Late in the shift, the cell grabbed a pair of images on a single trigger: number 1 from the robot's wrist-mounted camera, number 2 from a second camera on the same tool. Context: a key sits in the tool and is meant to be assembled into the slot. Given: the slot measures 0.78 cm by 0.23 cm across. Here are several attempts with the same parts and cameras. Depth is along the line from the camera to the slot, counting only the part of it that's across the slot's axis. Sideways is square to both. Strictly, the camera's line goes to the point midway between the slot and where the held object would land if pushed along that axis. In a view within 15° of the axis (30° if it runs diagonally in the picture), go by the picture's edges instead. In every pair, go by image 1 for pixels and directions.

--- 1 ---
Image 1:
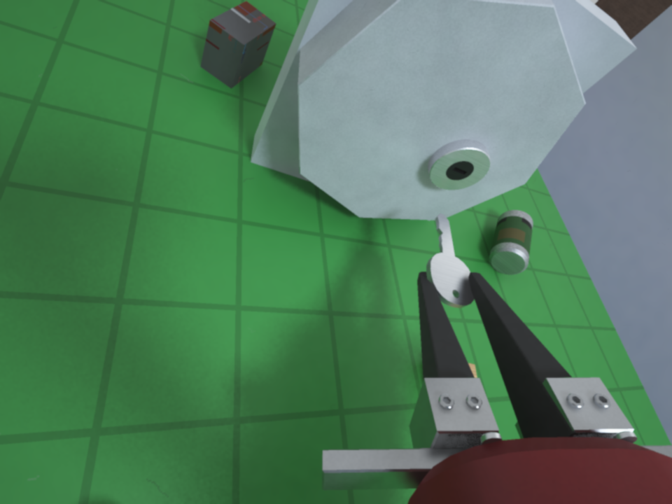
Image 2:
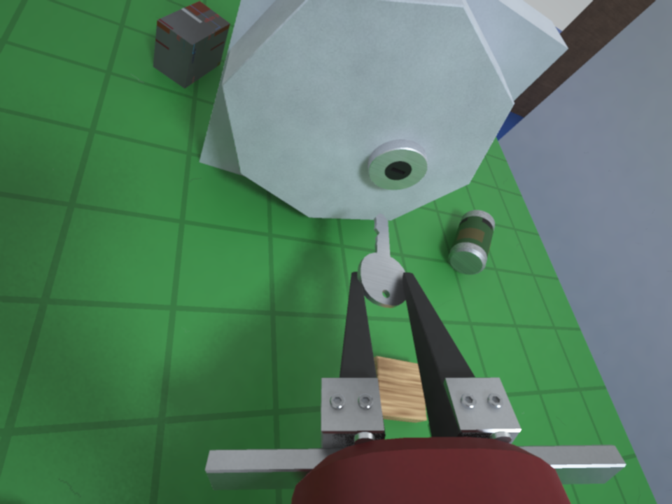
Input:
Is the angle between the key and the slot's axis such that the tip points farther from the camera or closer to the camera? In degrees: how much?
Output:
farther, 1°
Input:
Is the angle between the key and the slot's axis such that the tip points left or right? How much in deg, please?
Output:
right, 2°
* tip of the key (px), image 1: (440, 215)

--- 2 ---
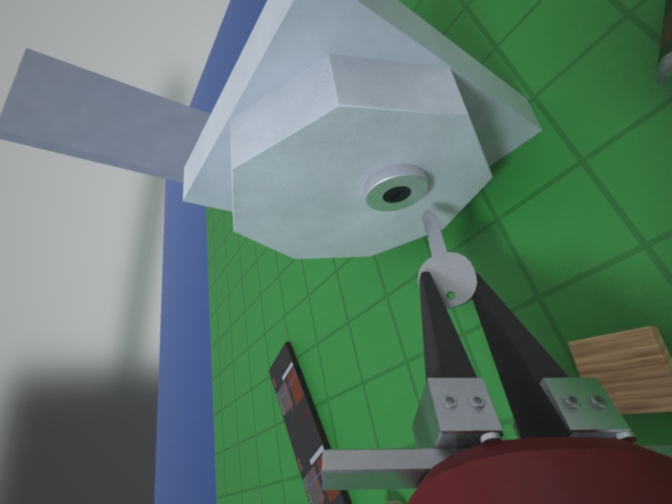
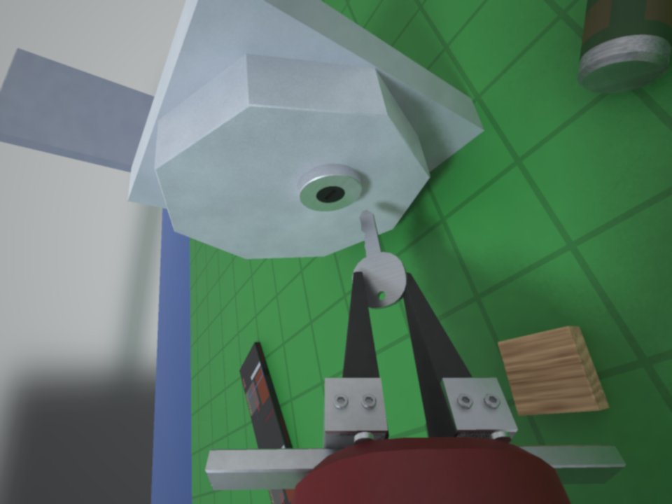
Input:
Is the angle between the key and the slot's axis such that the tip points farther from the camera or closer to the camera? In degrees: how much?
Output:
0°
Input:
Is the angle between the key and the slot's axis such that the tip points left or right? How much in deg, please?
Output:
0°
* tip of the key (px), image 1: (426, 211)

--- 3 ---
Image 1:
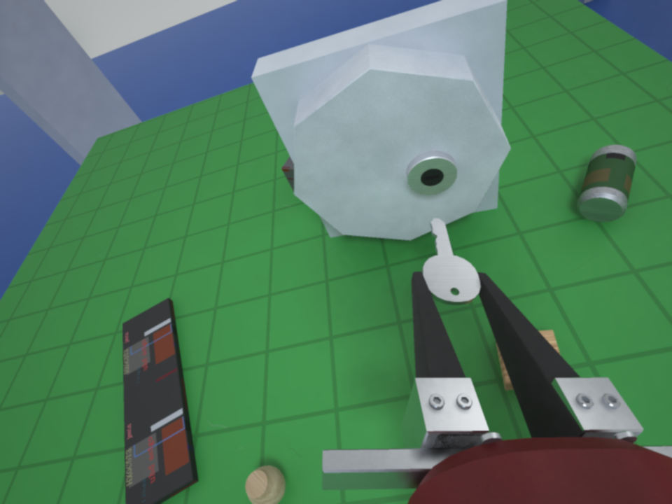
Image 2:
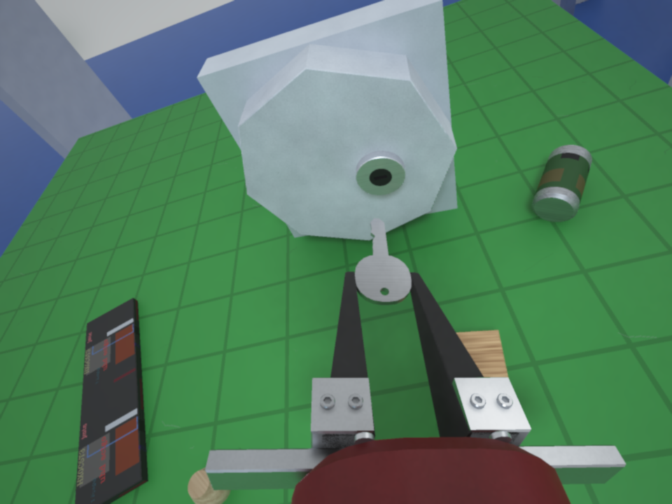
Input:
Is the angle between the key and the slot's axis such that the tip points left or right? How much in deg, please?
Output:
left, 2°
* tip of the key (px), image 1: (435, 219)

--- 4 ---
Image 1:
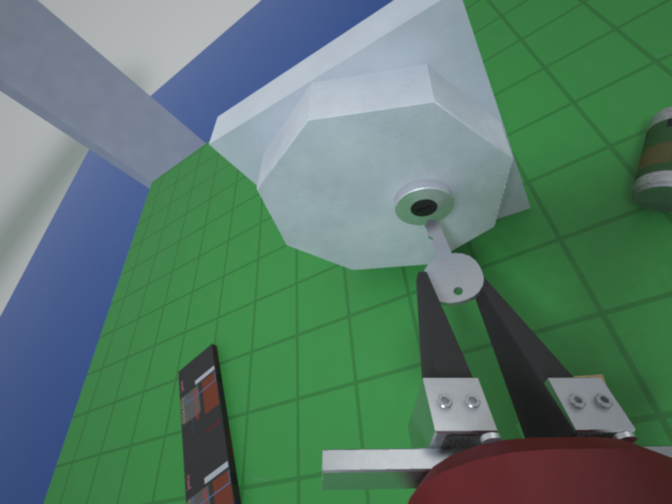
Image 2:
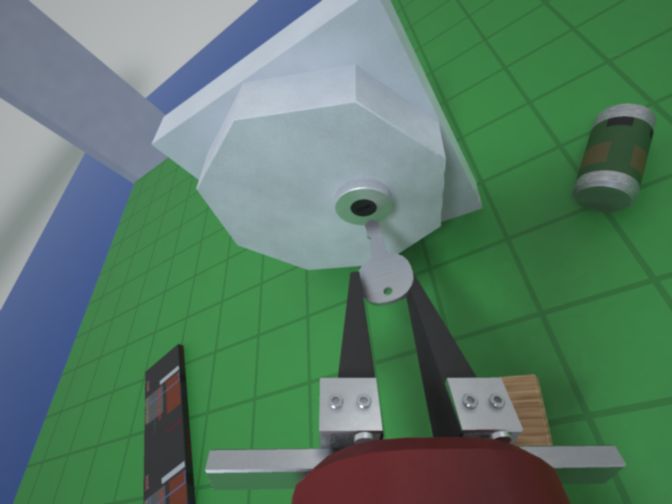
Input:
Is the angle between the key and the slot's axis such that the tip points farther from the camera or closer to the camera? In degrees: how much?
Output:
farther, 4°
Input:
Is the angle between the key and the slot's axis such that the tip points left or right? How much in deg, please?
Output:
left, 10°
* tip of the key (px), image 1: (429, 221)

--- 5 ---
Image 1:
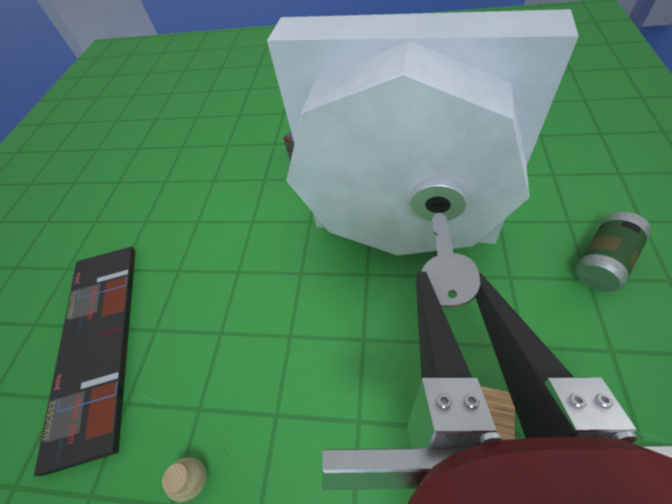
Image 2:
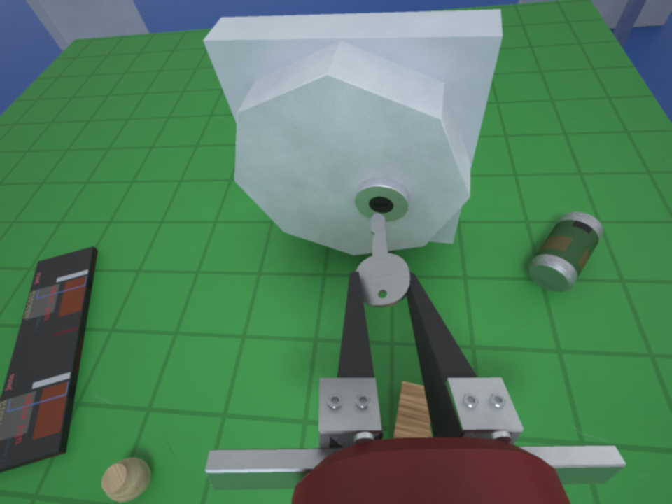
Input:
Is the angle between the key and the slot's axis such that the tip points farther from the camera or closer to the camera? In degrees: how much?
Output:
closer, 5°
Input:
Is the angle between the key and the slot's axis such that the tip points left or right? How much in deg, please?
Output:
left, 12°
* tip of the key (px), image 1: (437, 214)

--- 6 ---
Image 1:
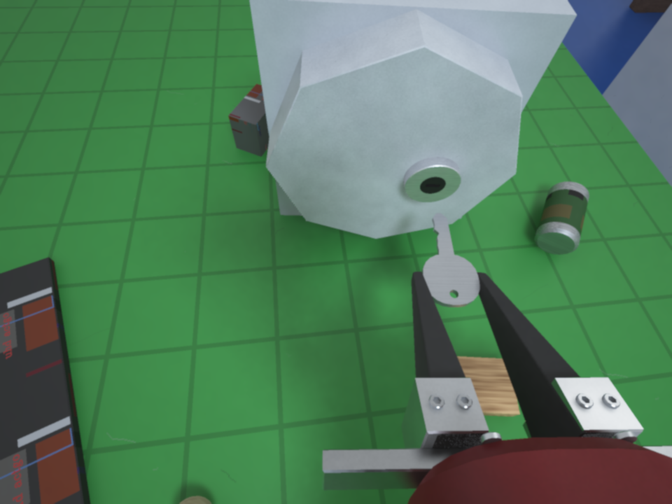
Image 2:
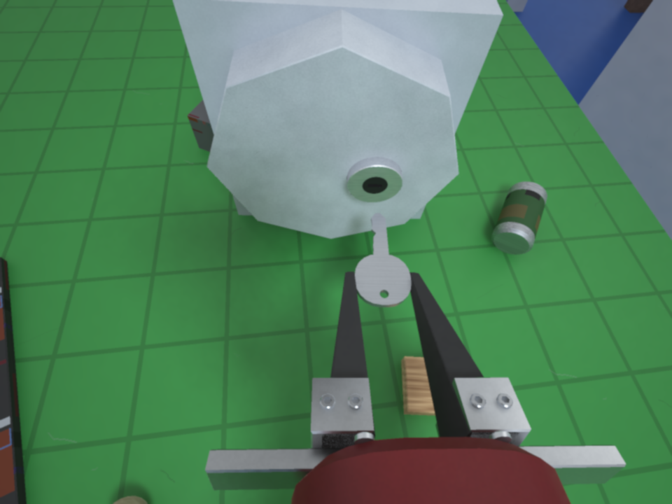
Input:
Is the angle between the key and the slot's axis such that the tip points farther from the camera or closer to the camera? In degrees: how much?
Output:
0°
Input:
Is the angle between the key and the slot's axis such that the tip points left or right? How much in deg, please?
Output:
0°
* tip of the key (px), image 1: (438, 214)
